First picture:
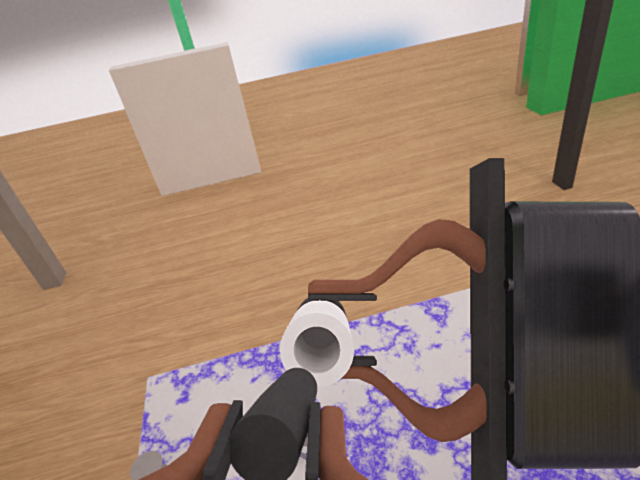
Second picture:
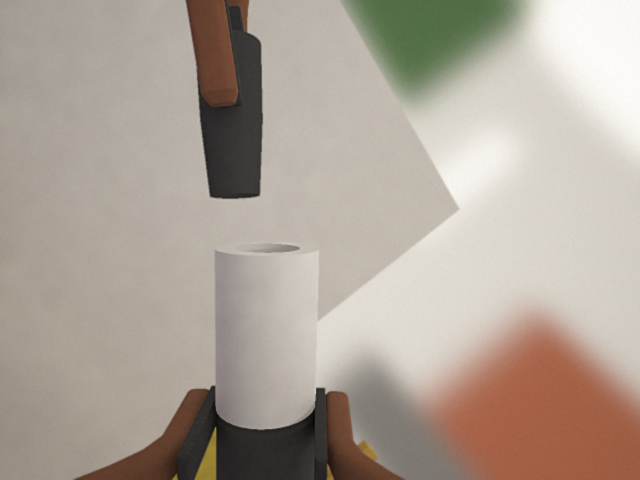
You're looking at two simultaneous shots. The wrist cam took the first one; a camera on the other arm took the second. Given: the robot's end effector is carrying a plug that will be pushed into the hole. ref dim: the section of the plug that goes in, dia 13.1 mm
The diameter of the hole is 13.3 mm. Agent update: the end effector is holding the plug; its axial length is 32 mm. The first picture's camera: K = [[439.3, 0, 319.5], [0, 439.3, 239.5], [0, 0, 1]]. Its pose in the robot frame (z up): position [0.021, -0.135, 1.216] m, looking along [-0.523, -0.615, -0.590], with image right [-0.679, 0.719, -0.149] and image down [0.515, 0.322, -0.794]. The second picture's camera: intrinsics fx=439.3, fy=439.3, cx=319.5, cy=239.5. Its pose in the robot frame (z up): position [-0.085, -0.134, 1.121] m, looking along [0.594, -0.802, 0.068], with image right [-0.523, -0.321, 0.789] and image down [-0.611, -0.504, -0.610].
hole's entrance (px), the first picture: [316, 350]
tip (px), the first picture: [297, 387]
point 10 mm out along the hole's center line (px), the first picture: [315, 358]
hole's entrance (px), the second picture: [267, 247]
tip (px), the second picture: [235, 196]
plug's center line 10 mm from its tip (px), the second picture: [233, 148]
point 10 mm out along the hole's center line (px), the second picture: [267, 198]
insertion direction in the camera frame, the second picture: [-0.02, 0.99, 0.12]
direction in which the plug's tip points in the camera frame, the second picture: [0.05, 1.00, -0.01]
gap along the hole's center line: 10.2 mm
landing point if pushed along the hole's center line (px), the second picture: [235, 244]
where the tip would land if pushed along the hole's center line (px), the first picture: [300, 376]
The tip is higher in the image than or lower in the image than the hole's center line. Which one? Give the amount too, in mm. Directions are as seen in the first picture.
7.4 mm lower
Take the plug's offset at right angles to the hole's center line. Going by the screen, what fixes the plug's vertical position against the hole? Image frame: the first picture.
Bring it higher
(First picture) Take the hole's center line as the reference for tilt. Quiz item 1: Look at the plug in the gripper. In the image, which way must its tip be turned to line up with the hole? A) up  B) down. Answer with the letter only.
B
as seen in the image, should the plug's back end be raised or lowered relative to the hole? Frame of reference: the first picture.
it should be raised.
